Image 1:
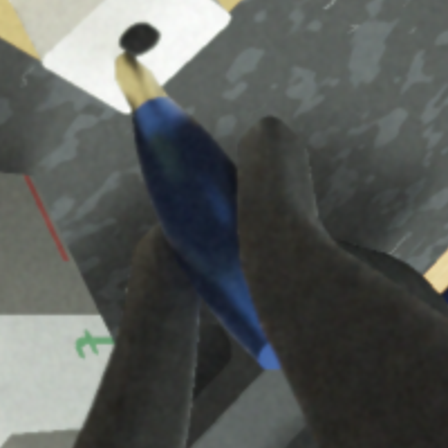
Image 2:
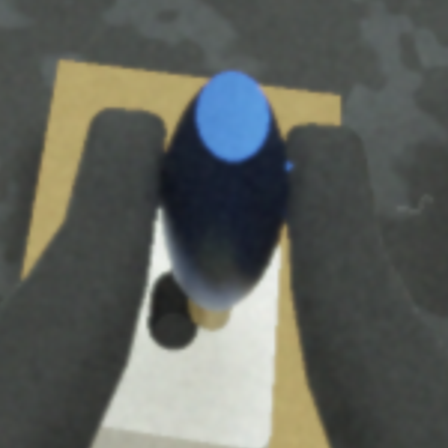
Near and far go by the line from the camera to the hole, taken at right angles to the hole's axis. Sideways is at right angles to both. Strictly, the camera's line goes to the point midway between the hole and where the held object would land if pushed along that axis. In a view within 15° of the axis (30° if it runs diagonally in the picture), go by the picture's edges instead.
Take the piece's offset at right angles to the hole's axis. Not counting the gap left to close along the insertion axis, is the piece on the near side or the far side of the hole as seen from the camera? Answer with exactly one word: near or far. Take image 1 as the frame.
far

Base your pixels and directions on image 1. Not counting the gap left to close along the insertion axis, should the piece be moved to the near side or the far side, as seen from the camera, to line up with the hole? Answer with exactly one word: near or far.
near

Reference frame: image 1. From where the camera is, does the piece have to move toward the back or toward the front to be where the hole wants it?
front

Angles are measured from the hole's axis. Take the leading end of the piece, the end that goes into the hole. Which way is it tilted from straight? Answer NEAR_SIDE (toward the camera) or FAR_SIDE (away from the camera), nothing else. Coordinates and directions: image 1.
FAR_SIDE

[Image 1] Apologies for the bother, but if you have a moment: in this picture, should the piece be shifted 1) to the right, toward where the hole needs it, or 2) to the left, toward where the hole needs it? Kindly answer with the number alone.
1

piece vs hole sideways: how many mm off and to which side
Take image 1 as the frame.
2 mm, left

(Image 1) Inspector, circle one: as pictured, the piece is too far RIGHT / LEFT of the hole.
Left

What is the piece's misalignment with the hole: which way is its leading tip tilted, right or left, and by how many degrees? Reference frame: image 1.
Right, 2 degrees

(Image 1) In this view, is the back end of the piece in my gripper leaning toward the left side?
Yes

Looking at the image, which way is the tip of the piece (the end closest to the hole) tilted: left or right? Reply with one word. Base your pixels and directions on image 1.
right
